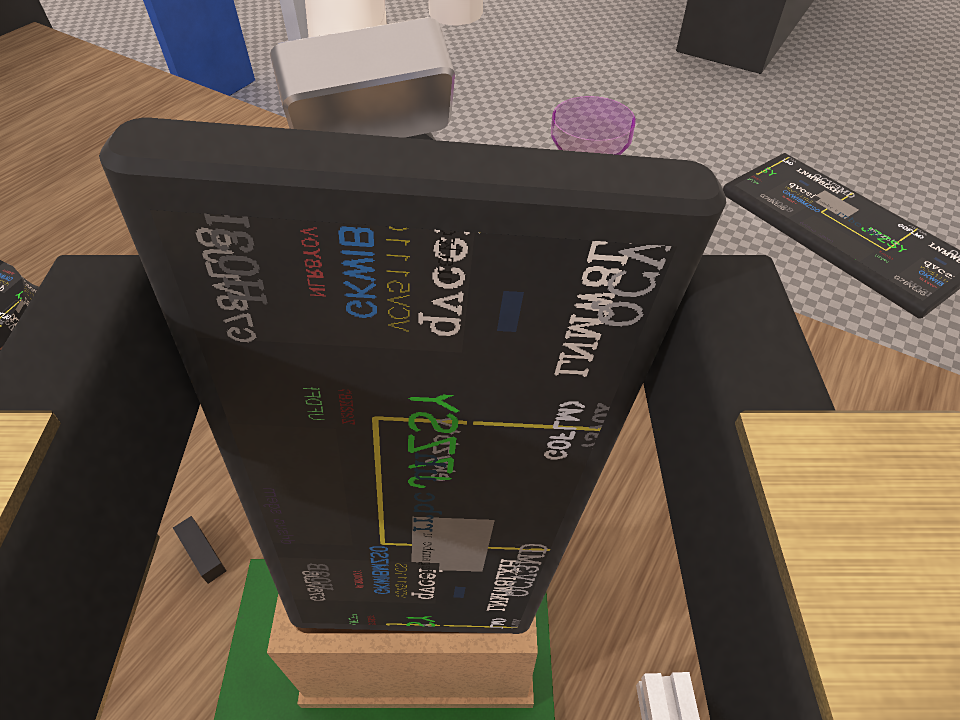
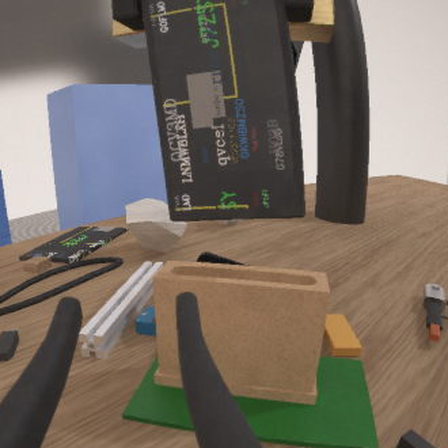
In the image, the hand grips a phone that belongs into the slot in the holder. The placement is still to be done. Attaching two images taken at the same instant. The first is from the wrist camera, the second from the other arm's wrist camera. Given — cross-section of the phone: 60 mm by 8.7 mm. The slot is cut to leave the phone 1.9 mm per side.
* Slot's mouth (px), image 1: [405, 610]
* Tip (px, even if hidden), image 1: [411, 614]
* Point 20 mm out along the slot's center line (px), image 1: [398, 584]
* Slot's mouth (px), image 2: [242, 274]
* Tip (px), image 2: [236, 217]
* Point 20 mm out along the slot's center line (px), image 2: [244, 229]
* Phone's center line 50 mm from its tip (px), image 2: [225, 103]
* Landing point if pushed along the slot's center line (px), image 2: [235, 266]
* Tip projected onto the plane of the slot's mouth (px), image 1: [418, 642]
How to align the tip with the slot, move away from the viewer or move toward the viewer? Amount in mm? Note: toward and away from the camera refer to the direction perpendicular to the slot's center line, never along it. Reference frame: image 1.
Away, 9.5 mm
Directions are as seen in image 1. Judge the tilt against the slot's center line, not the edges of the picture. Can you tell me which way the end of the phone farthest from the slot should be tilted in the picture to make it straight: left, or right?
Left
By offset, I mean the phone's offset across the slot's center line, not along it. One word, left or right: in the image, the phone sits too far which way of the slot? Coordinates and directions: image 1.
right
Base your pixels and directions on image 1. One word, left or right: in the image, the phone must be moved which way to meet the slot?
left
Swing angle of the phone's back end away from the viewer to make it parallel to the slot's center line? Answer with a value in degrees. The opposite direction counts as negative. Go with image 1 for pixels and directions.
2
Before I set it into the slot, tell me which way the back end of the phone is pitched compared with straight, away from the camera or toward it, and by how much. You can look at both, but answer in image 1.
Toward the camera by 2°
